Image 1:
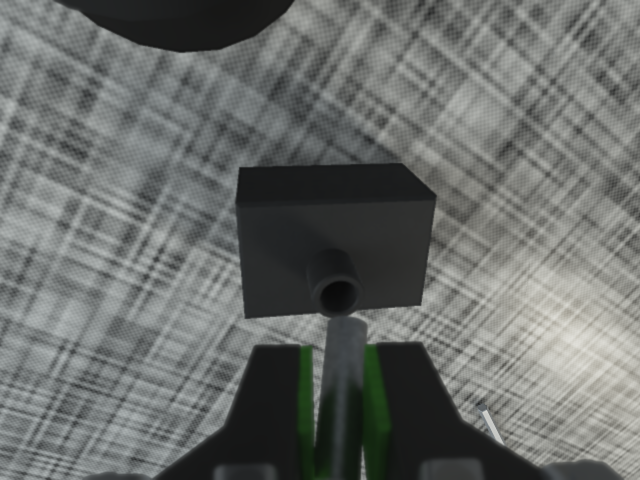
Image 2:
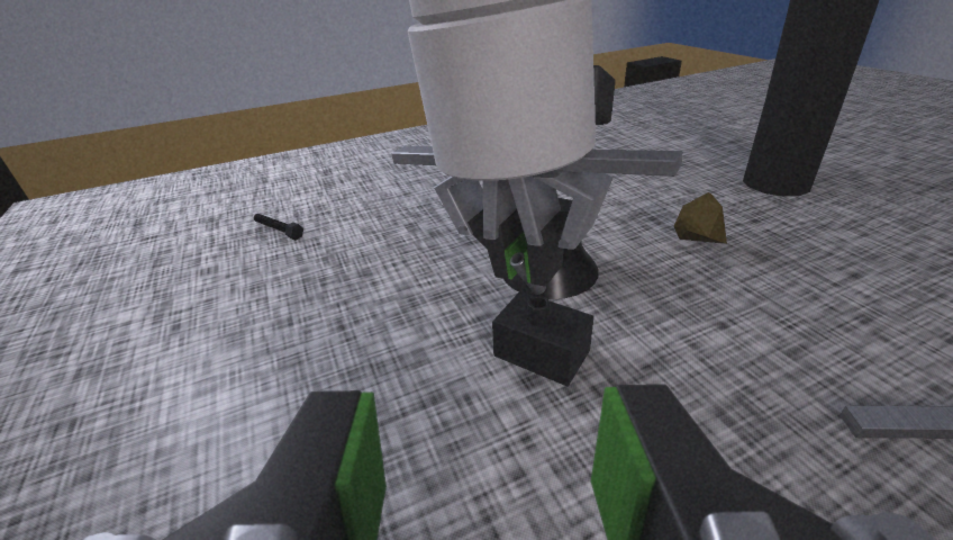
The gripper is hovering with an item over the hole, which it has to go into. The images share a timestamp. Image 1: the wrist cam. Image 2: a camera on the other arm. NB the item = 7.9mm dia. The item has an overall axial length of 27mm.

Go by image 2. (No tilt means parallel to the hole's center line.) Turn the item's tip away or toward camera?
toward

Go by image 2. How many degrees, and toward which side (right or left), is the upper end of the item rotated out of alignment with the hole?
23.5° to the left

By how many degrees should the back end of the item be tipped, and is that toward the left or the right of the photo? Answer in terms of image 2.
23.5°, toward the right.

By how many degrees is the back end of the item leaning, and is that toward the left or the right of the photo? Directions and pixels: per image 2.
23.5°, toward the left.
